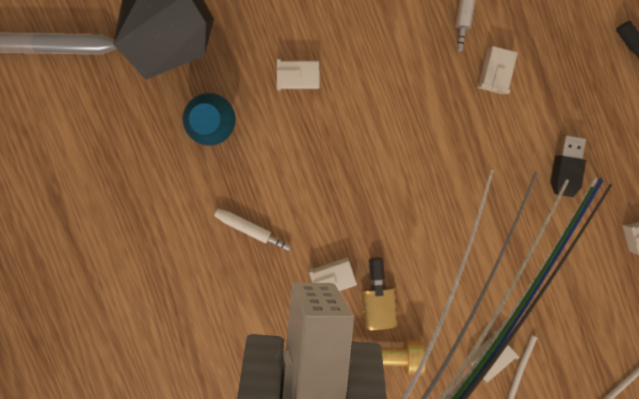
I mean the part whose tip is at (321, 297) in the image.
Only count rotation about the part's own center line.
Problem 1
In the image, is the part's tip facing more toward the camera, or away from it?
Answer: toward
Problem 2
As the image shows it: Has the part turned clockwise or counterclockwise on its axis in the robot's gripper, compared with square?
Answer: counterclockwise
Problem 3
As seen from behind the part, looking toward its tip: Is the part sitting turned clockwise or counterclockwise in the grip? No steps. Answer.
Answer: clockwise
